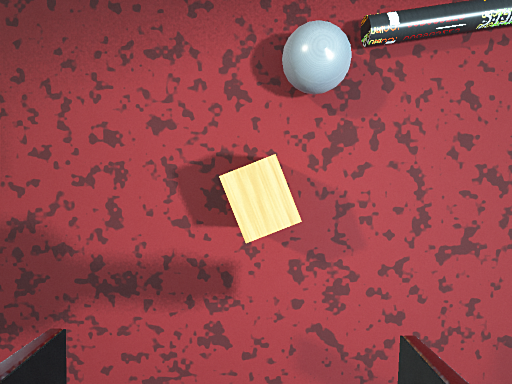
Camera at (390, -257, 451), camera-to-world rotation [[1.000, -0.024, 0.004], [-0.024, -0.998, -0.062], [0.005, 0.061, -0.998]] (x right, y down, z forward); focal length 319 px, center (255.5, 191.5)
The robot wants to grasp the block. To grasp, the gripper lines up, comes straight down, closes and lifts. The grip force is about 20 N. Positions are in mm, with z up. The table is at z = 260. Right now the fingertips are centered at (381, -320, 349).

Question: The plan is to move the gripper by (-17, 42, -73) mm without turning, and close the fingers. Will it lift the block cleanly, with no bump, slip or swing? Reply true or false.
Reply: true
